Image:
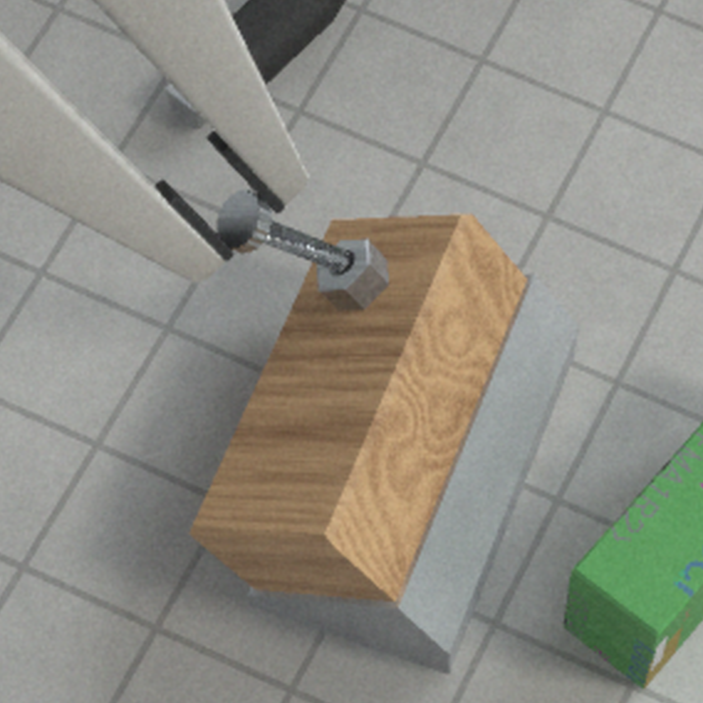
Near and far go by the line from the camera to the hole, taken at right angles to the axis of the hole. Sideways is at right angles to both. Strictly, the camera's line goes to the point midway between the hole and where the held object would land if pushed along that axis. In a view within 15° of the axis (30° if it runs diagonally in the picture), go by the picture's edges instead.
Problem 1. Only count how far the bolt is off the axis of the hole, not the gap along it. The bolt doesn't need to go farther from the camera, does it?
Yes, it does.
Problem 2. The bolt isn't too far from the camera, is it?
No, it isn't.
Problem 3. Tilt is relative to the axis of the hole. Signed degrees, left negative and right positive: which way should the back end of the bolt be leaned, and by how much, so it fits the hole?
+17.7°
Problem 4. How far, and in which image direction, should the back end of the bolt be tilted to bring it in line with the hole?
17.7° to the right
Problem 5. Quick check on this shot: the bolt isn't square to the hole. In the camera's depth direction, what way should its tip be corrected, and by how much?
Toward the camera, 10.4°
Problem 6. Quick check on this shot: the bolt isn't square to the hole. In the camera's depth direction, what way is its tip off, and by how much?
Away from the camera, 10.4°
